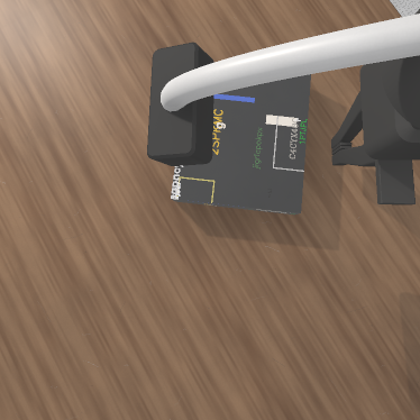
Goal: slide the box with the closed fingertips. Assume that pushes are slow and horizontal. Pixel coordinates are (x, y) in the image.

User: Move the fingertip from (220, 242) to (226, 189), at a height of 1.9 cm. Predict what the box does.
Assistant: It slides along with almost no turn.
